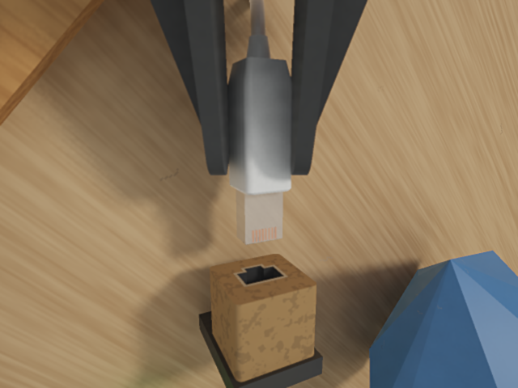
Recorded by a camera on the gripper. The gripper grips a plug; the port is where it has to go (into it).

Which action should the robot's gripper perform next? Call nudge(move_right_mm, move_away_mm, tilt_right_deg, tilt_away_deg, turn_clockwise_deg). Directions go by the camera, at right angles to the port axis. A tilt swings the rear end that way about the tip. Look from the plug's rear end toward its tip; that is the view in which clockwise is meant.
nudge(0.2, 0.1, 0, 0, 0)
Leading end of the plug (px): [259, 238]
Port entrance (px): [260, 275]
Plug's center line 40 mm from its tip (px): [258, 95]
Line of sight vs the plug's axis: 69.1°
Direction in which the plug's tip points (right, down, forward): [0.01, 0.97, 0.23]
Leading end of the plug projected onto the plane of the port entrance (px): [259, 275]
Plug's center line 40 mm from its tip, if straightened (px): [258, 95]
